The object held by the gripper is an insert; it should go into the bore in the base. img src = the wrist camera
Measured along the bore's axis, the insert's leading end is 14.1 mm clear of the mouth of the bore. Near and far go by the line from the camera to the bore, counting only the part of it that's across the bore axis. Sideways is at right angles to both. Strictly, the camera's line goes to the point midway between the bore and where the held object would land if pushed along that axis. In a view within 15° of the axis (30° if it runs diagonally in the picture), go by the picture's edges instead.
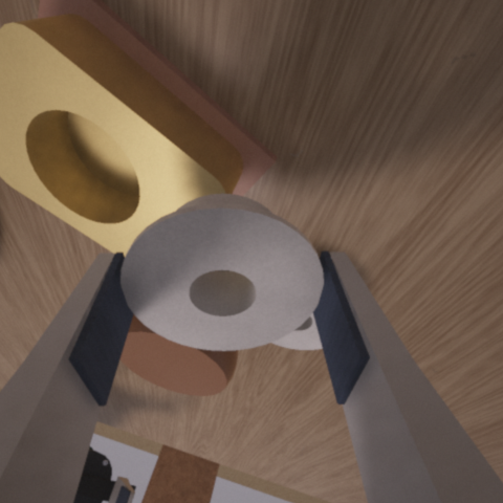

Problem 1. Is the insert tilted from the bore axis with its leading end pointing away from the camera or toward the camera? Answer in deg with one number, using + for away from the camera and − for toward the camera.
12
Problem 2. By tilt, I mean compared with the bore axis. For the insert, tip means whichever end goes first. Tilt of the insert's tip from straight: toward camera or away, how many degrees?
Away, 12°
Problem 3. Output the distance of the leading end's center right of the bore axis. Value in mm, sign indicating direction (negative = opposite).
46
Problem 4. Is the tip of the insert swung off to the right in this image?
No.
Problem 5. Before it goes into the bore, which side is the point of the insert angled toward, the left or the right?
It's angled toward the left.
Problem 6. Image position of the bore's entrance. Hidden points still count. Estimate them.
(83, 174)
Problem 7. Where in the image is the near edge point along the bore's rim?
(104, 130)
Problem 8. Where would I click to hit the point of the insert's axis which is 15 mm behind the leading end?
(222, 287)
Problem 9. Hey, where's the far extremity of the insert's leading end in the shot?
(188, 284)
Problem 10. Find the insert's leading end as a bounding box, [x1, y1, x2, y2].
[161, 193, 286, 292]
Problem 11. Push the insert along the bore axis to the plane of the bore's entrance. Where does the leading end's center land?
(235, 222)
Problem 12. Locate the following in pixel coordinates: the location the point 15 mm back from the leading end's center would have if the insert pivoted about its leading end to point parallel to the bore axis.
(208, 287)
